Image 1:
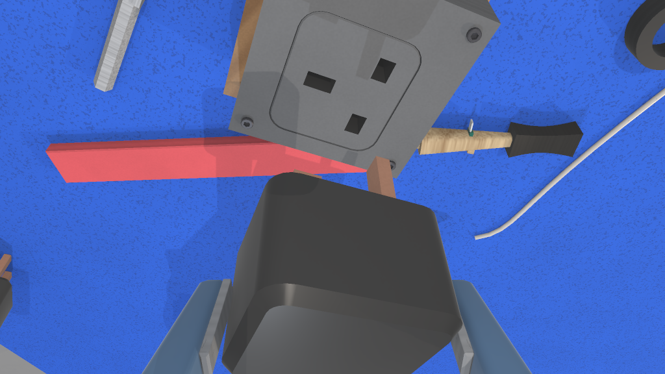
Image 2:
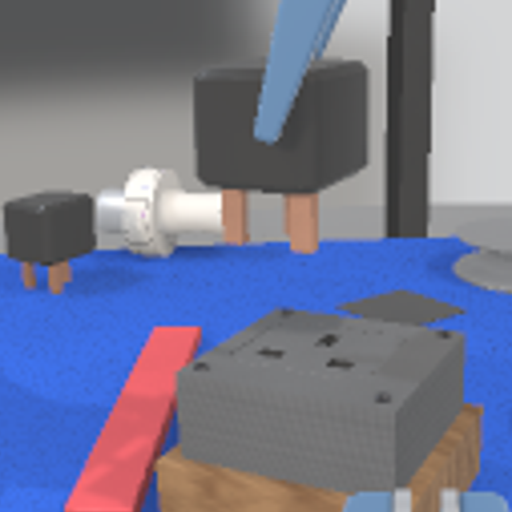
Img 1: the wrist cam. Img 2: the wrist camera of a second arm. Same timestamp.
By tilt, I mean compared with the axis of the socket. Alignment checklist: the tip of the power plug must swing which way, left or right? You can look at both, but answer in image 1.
right
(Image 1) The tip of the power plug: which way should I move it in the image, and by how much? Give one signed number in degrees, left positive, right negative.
-2°
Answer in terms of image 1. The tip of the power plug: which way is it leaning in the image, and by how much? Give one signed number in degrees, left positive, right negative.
2°
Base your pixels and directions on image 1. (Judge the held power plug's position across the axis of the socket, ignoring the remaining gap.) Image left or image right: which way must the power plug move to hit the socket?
Image right
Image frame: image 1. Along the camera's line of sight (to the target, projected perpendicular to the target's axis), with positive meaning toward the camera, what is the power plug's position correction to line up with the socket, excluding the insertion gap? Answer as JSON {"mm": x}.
{"mm": 9.8}
